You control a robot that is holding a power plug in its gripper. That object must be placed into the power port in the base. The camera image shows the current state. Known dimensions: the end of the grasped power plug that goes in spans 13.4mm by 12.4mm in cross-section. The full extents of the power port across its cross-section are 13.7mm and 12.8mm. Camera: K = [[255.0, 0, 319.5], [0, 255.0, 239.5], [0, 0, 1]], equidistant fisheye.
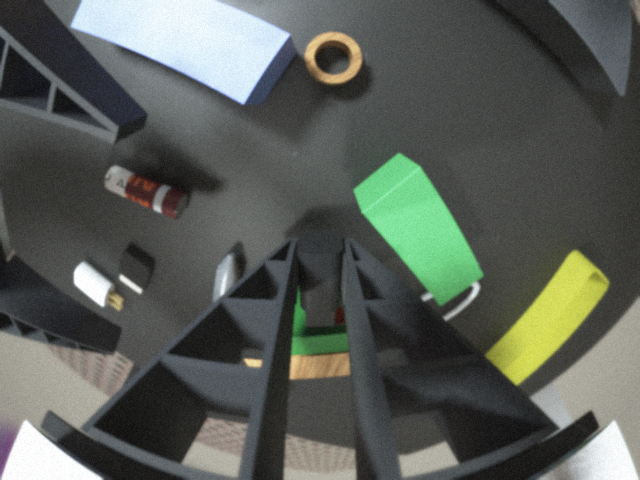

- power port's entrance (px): (330, 314)
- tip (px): (320, 316)
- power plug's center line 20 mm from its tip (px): (320, 282)
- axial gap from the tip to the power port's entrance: 2 mm
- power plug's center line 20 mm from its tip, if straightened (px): (312, 283)
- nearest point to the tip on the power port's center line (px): (330, 311)
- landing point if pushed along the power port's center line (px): (320, 319)
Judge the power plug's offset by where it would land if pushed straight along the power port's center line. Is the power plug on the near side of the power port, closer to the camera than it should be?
Yes
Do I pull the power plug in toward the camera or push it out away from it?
Push it out away from the camera, 2 mm.
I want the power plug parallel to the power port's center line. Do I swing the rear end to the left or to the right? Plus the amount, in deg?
8.6° left
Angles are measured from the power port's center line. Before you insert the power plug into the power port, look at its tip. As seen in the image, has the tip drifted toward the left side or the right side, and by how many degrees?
The left side, 8.6 degrees
